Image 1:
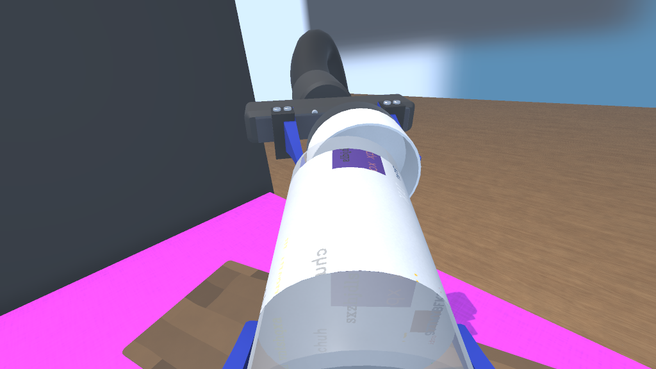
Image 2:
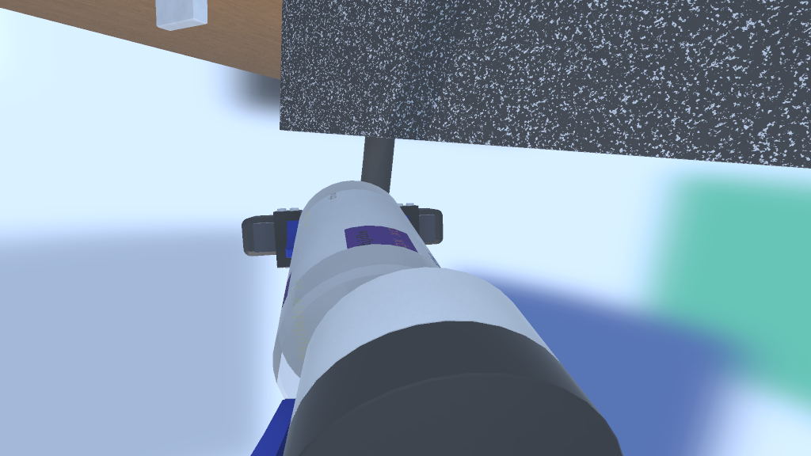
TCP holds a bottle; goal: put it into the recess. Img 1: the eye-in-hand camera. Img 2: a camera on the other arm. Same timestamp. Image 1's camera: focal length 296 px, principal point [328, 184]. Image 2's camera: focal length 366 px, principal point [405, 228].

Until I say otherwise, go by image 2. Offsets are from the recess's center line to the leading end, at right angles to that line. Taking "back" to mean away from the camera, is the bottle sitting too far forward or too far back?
too far forward
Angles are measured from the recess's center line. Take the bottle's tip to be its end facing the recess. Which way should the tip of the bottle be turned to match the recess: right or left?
Left
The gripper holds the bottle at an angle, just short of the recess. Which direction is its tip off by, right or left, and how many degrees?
Right, 5 degrees
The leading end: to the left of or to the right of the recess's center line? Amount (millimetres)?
11.5 mm left
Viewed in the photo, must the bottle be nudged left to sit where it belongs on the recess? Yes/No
No
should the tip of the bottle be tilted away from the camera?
no
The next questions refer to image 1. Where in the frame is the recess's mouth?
[364, 177]
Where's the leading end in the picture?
[345, 184]
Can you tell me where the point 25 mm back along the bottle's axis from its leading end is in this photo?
[347, 211]
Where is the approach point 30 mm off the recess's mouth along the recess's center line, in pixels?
[375, 207]
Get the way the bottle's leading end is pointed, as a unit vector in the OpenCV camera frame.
[0.02, -0.54, 0.84]
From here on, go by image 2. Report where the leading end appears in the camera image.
[380, 360]
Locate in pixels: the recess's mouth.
[420, 371]
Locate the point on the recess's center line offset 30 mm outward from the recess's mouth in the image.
[408, 316]
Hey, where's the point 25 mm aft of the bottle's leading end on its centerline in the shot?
[370, 314]
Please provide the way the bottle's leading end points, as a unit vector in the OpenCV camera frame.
[0.21, 0.33, -0.92]
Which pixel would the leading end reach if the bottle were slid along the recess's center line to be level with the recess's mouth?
[380, 371]
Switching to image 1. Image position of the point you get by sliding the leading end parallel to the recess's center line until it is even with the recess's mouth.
[344, 180]
